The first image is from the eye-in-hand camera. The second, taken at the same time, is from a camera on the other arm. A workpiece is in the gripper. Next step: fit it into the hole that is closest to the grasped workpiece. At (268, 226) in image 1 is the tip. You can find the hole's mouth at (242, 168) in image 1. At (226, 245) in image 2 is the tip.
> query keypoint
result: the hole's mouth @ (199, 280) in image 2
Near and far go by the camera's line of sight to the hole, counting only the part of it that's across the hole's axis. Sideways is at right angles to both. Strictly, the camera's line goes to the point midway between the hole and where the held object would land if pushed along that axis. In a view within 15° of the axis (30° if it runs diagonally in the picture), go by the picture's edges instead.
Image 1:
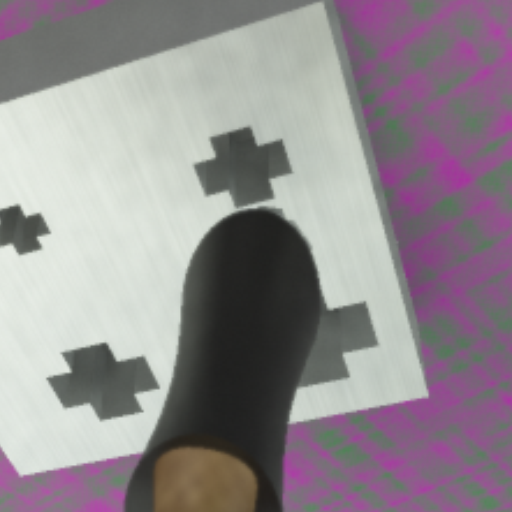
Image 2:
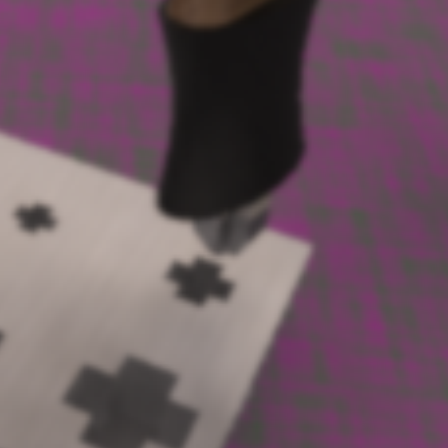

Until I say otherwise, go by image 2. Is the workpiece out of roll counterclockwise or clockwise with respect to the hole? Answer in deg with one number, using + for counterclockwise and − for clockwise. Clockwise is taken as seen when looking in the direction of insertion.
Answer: -20
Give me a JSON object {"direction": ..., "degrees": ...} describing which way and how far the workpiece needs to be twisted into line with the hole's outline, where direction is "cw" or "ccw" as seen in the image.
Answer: {"direction": "ccw", "degrees": 20}
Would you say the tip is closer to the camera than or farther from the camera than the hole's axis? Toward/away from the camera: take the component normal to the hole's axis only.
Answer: Closer
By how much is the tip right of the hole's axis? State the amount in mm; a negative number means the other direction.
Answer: +3
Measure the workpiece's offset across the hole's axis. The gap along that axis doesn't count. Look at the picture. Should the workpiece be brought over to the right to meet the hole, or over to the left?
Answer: left
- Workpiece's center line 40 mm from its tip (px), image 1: (218, 455)
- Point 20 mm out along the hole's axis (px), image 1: (243, 259)
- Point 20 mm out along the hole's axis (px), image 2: (222, 203)
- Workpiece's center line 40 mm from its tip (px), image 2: (241, 48)
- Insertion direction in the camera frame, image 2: [-0.04, 0.67, 0.74]
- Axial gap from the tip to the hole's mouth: 12 mm
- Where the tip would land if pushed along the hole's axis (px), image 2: (212, 291)
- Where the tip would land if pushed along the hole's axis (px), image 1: (267, 171)
